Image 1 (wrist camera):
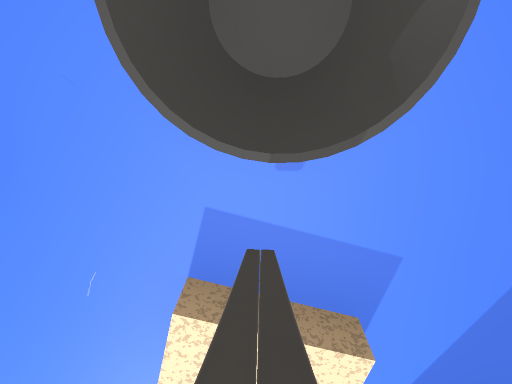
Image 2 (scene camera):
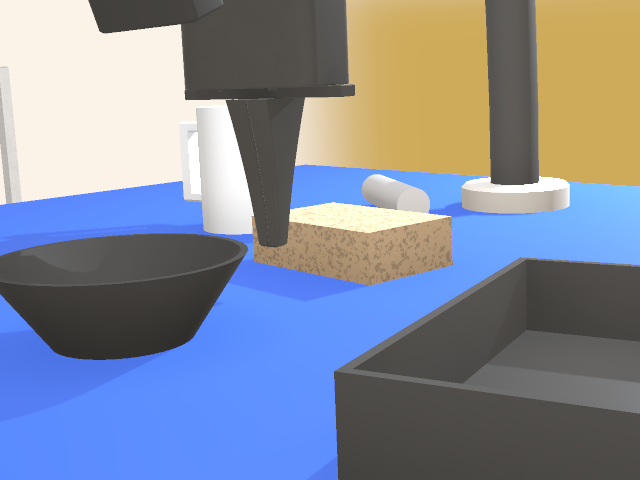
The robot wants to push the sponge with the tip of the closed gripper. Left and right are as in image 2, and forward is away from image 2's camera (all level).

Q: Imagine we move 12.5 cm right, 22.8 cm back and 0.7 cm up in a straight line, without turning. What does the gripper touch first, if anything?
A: The tray
